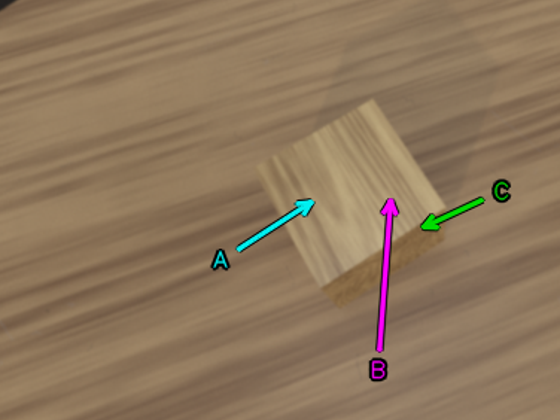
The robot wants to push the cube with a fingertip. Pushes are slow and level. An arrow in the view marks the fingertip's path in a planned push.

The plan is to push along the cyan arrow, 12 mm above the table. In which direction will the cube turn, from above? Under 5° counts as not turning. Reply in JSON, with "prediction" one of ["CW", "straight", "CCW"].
{"prediction": "CW"}
